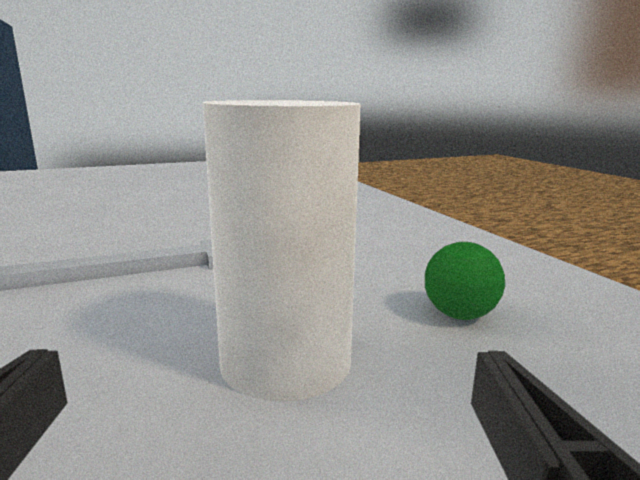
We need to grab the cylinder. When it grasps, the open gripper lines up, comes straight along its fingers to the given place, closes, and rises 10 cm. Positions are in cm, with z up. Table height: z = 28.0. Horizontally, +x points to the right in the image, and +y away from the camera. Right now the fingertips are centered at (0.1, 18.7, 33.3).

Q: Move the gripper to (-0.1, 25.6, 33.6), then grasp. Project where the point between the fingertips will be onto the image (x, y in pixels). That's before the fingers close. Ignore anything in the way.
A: (282, 253)

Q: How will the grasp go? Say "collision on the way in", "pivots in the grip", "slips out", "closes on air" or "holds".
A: slips out

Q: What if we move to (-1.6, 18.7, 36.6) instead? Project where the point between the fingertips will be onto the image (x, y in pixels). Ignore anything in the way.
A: (176, 228)
